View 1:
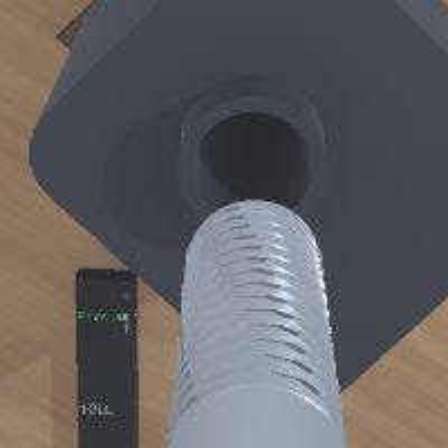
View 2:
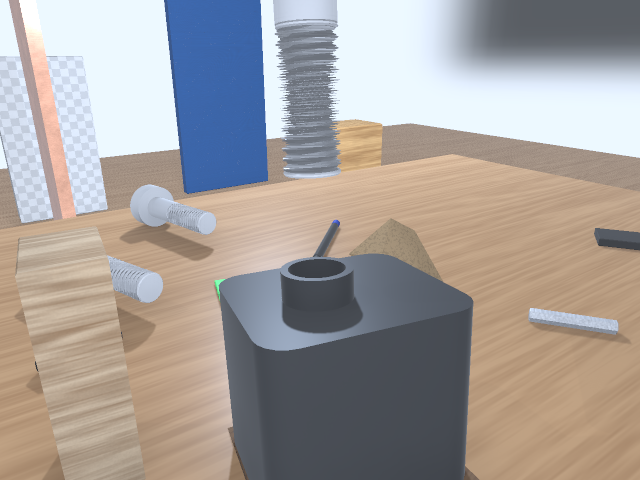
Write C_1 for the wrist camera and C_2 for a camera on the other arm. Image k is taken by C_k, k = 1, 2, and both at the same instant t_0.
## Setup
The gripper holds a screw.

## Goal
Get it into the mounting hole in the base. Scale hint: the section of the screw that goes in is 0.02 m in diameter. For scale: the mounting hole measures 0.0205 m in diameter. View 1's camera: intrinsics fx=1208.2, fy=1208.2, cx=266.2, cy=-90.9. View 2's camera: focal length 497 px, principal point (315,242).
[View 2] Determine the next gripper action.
It's lined up and straight, so slide it straight in.
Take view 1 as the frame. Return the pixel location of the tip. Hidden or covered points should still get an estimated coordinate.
(253,260)
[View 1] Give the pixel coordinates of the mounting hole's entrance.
(253,168)
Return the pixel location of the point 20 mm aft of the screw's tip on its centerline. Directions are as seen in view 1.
(254,335)
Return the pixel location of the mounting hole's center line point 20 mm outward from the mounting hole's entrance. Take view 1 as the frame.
(253,220)
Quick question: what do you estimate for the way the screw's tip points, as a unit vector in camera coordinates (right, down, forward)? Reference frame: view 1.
[-0.02, -0.20, 0.98]
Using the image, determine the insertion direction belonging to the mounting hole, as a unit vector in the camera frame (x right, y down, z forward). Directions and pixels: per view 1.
[-0.02, -0.20, 0.98]
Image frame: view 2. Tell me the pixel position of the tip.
(312,174)
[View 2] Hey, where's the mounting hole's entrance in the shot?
(316,268)
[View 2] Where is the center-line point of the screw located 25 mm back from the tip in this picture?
(309,96)
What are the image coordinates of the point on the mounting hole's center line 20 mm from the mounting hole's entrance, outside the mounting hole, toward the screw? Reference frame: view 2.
(314,212)
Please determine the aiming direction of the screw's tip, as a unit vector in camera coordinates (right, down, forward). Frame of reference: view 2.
[0.04, 0.96, 0.28]
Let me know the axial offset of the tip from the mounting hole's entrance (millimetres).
33.1 mm
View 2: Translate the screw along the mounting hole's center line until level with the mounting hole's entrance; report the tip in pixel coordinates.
(316,268)
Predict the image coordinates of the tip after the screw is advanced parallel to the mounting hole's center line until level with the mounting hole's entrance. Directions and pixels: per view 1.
(252,167)
